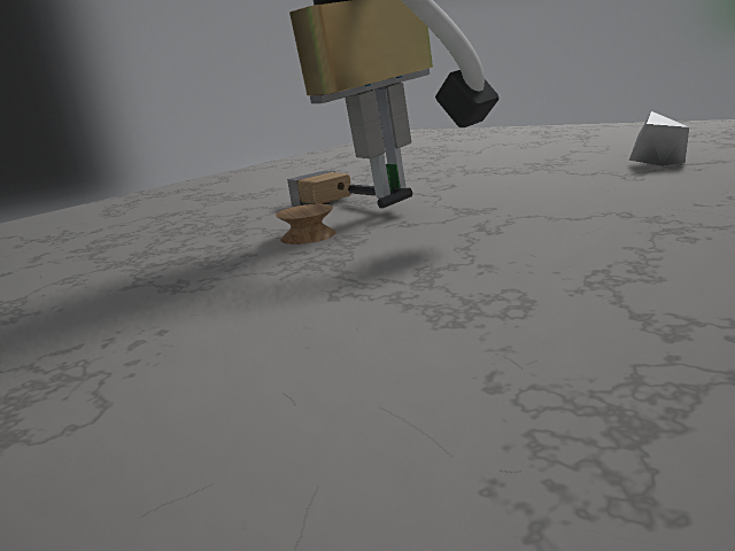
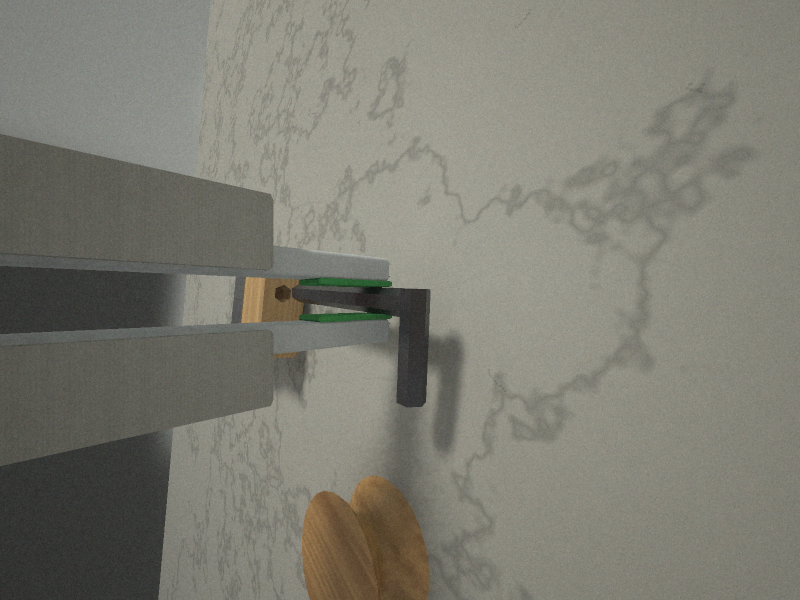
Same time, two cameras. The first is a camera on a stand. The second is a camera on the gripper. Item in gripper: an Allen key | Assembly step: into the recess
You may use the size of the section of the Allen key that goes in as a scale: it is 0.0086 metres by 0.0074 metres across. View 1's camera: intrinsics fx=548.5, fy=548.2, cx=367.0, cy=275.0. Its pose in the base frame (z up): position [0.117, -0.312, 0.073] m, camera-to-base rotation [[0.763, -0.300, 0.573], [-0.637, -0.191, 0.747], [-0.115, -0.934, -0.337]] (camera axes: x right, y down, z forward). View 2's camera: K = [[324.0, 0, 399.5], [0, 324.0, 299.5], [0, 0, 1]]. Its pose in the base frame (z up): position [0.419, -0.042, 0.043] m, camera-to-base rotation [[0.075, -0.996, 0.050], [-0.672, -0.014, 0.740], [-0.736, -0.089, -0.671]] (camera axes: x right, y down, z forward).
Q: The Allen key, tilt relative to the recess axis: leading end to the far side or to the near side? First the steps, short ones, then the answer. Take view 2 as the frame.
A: Leading end at (299, 292)
50 mm back along its center line: (357, 298)
If it were straight, that would be at (362, 292)
The difference has a component of 4.4 px to the near side
At about 2.36 px/mm, that's 4.4 / 2.36 = 1.9 mm
Its back end leans asin(1.9 / 50) = 2° that way, so its leading end points to the far side
So: Far side
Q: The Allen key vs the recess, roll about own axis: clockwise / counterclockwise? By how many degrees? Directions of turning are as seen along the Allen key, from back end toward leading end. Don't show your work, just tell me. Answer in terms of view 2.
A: 5 degrees counterclockwise
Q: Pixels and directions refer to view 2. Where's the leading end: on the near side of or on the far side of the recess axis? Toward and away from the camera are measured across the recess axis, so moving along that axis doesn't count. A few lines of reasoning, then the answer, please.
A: View 2: leading end at (299, 292), recess at (283, 293)
View 1: leading end at (351, 188), recess at (340, 186)
Let g be the gap along the axis, d the offset away from view 2's camera, and s the offset downward in view 2
s ≈ -0.4 mm
In view 2 it looks 7.1 mm out along the axis: 0.38 g + 0.92 d = 7.1
In view 1 it looks 9.9 mm out along the axis: 0.6 g + 0.31 d - 0.73 s = 9.9
Solving: g = 15.3 mm, d = 1.4 mm
So: Far side
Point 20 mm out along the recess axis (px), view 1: (353, 187)
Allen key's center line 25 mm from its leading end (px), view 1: (366, 190)
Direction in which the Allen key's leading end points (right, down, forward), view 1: [-0.60, -0.17, 0.78]
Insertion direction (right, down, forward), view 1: [-0.64, -0.19, 0.75]
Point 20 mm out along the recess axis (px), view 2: (301, 293)
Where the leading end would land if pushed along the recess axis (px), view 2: (285, 292)
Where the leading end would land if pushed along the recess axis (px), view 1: (341, 187)
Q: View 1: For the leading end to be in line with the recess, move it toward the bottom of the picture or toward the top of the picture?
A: Up
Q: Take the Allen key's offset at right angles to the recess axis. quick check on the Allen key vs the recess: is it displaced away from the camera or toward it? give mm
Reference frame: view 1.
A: away from the camera, 1.0 mm
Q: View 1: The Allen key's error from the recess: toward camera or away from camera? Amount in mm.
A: Away from camera, 1.0 mm.
